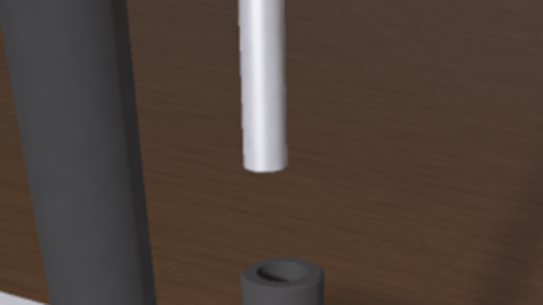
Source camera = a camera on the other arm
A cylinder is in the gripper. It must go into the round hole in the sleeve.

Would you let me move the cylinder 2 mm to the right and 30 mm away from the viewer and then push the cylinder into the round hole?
Not yet. That move goes the wrong way. Tilt the cylinder's rear end 2 deg toward the viewer, pivoting on its leading end. Shift the cylinder 2 mm to the right and 30 mm toward the viewer. Then guide it straight in.

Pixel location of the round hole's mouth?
(282, 271)

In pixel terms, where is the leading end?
(265, 165)

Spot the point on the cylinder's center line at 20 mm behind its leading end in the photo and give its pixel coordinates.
(262, 28)

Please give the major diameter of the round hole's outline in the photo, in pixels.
52 px

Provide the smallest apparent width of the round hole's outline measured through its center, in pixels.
20 px

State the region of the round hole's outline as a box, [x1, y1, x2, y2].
[256, 261, 308, 281]

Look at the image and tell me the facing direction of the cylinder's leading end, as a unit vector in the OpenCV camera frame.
[0.00, 0.88, 0.48]

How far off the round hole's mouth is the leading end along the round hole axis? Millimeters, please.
5 mm

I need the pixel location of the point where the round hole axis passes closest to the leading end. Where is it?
(281, 235)

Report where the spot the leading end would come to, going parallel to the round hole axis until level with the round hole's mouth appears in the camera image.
(266, 197)

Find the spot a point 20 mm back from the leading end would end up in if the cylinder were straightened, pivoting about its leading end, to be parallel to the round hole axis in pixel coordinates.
(260, 29)
